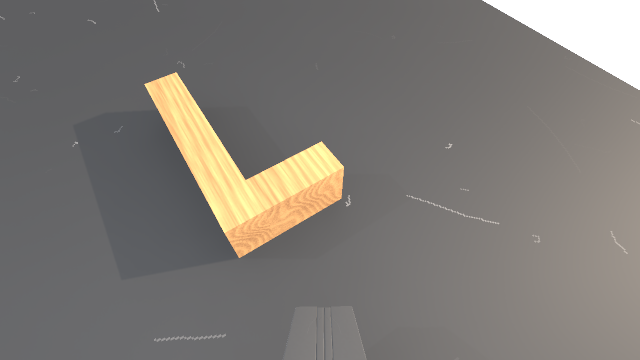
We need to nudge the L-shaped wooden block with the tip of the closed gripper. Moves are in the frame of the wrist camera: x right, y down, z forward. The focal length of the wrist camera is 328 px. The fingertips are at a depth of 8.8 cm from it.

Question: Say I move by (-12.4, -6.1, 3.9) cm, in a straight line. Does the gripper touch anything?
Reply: No
